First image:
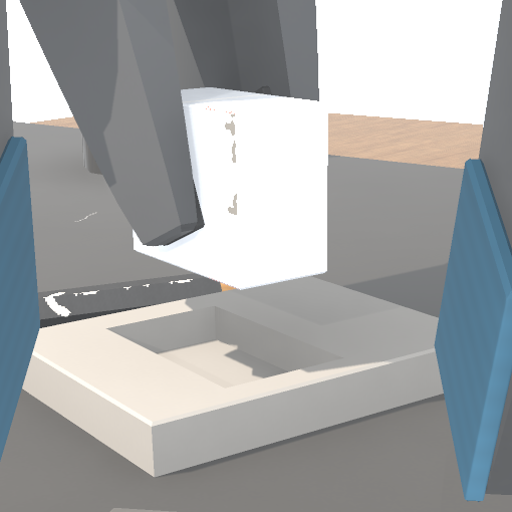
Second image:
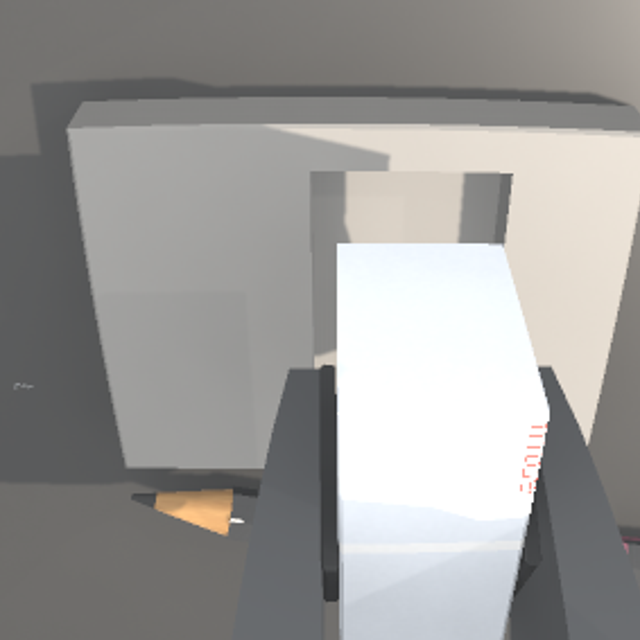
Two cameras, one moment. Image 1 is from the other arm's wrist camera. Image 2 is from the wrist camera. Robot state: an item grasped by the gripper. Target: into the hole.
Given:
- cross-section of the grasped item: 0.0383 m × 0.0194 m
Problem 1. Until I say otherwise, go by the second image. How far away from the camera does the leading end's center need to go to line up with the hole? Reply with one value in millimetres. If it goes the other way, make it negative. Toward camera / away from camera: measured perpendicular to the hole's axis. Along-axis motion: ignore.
3
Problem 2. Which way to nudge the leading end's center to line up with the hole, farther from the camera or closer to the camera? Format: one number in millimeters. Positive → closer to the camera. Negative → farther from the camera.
-3
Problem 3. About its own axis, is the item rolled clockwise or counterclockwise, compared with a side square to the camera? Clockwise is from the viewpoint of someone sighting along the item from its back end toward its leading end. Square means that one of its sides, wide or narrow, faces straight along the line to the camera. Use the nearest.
Clockwise
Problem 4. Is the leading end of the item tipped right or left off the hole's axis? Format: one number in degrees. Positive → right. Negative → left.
0.1
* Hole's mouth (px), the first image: (219, 342)
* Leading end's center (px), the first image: (226, 261)
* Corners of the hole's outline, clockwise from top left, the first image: (105, 328), (214, 305), (343, 358), (225, 388)
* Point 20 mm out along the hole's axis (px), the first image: (215, 244)
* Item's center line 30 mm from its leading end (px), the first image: (221, 102)
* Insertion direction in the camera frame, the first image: [0.03, 0.94, 0.34]
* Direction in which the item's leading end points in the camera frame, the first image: [0.02, 0.94, 0.34]
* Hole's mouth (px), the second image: (405, 312)
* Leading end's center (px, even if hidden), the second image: (412, 368)
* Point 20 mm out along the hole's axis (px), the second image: (415, 401)
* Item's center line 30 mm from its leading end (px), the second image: (431, 546)
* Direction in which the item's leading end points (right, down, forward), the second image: [-0.07, -0.60, 0.80]
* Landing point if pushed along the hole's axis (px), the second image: (403, 294)
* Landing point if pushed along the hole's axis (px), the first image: (229, 346)
